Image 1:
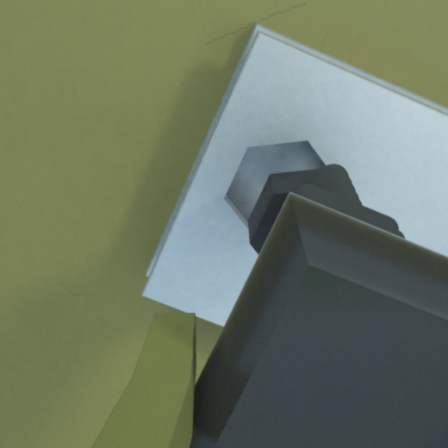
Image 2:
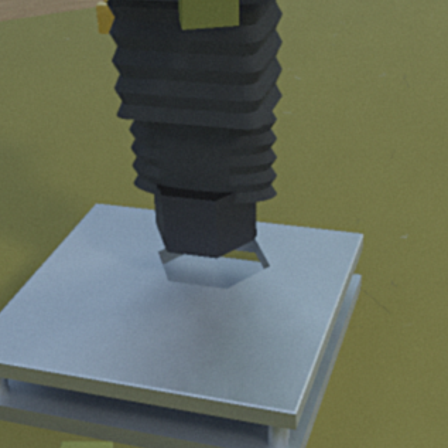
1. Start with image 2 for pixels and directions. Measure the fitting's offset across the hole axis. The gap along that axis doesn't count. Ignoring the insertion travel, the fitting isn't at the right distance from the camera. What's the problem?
It's too close to the camera.
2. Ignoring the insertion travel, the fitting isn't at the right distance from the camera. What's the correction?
Move it farther from the camera.
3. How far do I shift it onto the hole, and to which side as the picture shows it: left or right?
1.8 mm to the right
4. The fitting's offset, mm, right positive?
-1.8 mm
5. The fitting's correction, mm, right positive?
1.8 mm
